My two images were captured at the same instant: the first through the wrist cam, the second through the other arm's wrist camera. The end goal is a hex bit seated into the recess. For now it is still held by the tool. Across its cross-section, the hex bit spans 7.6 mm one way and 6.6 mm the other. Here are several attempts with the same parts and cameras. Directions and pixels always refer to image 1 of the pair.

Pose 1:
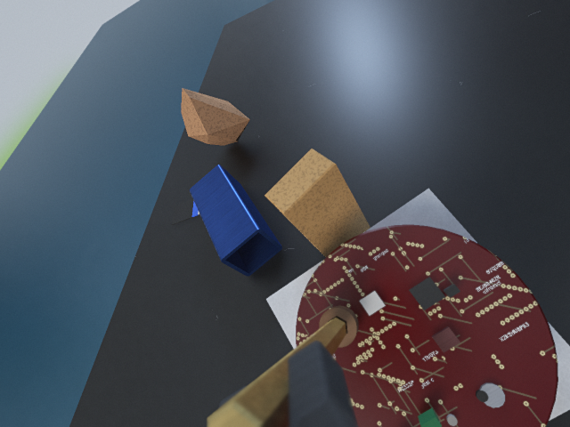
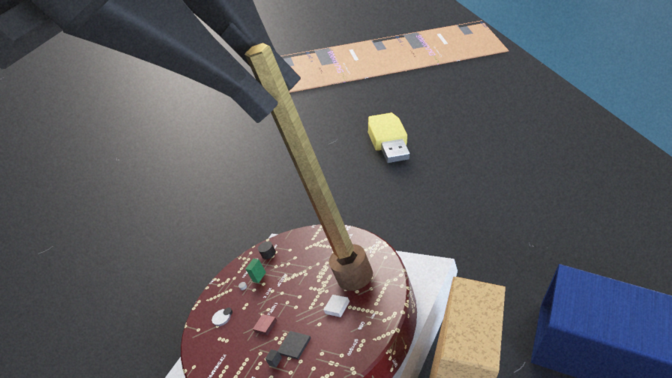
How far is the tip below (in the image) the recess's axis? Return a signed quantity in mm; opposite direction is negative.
0.0
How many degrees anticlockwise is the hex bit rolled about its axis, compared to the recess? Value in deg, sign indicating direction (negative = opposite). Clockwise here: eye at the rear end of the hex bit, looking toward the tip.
0
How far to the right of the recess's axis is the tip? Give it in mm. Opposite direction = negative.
0.0
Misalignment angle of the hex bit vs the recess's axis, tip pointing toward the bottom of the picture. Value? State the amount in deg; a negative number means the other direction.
0
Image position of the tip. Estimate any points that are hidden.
[336, 328]
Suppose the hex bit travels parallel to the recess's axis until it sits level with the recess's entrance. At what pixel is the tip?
[337, 327]

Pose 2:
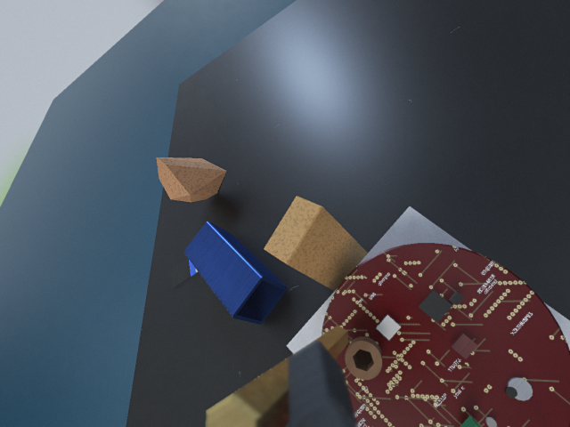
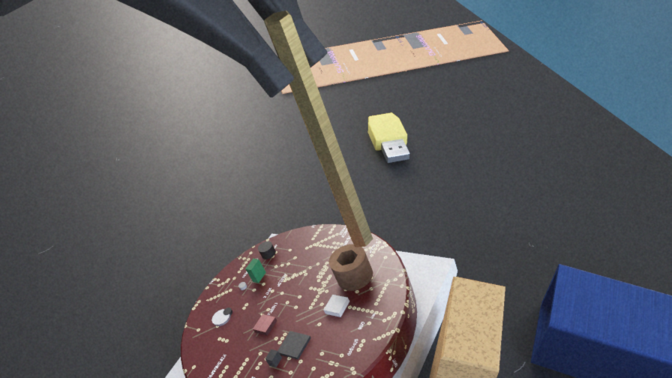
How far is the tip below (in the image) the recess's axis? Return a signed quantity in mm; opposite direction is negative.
-10.2
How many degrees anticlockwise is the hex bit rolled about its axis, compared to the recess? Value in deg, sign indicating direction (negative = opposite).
-14
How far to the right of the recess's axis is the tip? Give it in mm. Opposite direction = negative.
-7.2
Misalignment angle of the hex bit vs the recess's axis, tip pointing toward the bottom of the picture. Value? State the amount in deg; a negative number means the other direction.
2
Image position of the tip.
[338, 336]
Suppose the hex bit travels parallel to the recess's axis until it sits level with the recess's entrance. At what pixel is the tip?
[343, 331]

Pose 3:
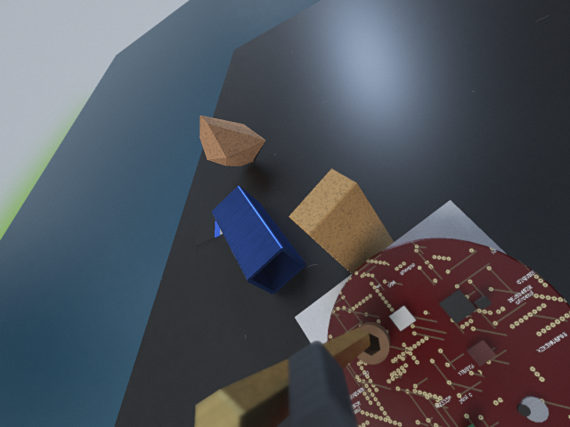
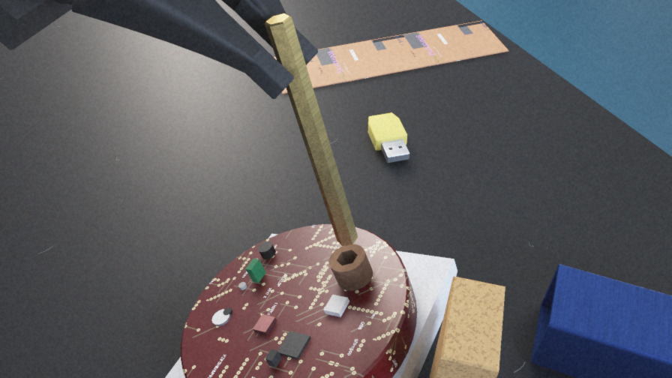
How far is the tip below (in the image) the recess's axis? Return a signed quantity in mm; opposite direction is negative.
-3.1
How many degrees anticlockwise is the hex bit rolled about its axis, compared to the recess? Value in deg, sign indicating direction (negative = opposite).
-3
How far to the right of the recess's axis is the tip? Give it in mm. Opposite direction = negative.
-2.2
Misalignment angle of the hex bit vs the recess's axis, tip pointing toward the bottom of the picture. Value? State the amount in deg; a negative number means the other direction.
1
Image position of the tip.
[360, 338]
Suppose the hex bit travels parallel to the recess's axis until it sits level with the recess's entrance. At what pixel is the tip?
[363, 335]

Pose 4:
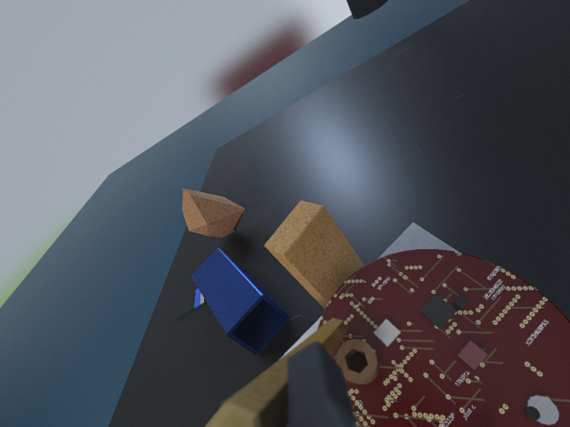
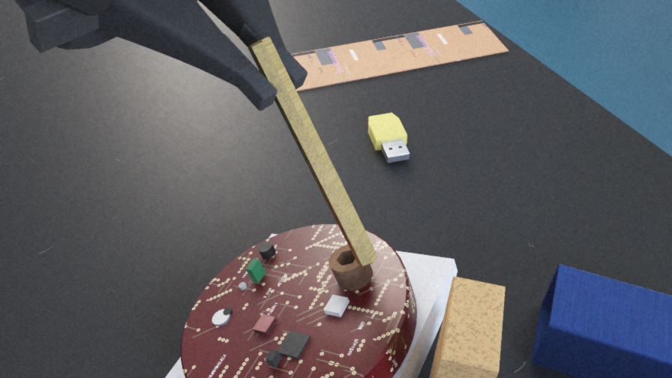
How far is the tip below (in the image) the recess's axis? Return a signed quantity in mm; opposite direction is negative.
-10.3
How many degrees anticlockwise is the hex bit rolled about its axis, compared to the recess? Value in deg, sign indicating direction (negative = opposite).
2
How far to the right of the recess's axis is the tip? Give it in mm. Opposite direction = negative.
-5.2
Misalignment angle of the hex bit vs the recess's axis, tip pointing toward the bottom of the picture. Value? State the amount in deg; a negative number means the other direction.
-18
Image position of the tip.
[336, 328]
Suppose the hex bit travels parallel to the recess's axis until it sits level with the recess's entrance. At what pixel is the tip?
[338, 330]
